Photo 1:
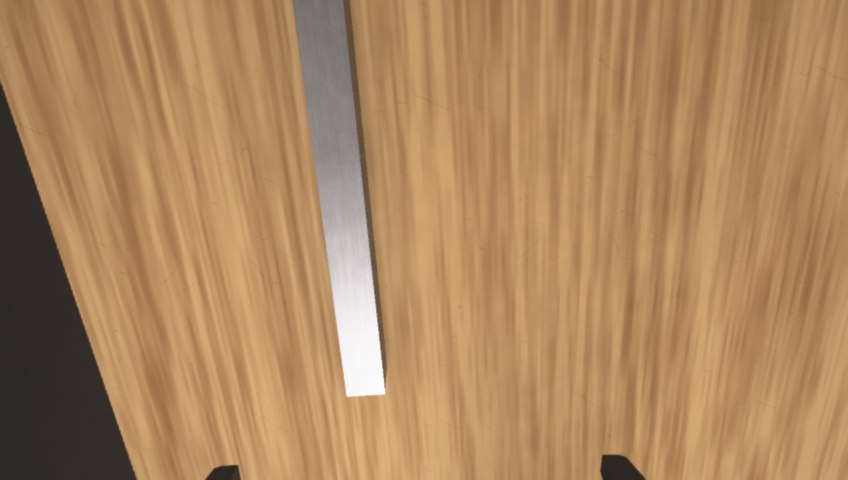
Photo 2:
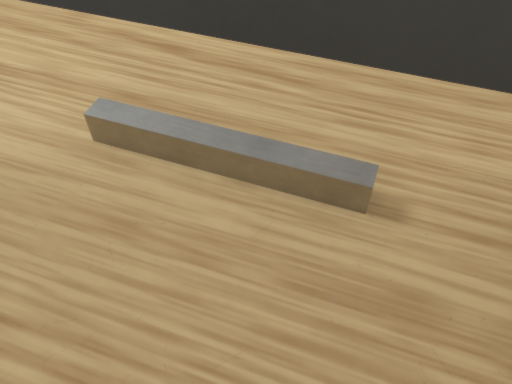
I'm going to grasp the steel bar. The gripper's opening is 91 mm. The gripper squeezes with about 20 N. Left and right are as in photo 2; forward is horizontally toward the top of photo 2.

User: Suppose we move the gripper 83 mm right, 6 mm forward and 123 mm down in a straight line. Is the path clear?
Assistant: Yes
